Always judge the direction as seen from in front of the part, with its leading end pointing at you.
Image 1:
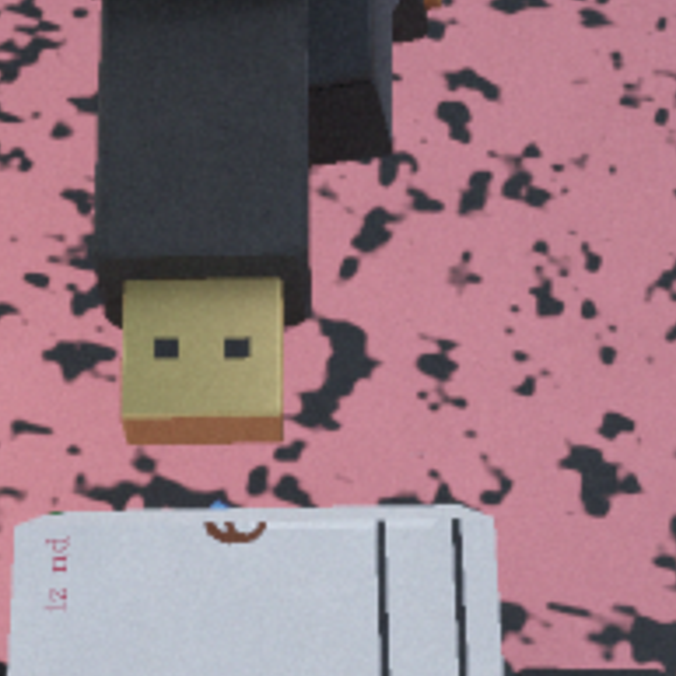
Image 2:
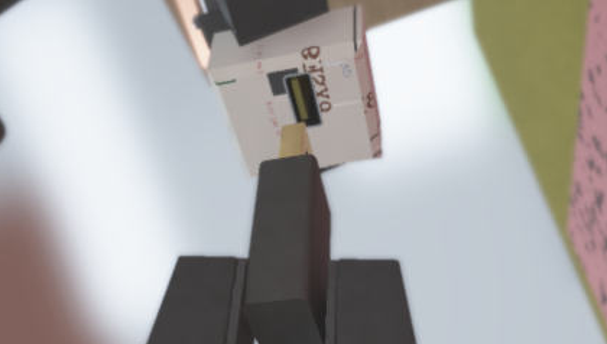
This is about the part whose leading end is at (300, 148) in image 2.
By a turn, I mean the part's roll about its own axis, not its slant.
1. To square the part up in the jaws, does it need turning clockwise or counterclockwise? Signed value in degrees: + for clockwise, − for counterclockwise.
-12
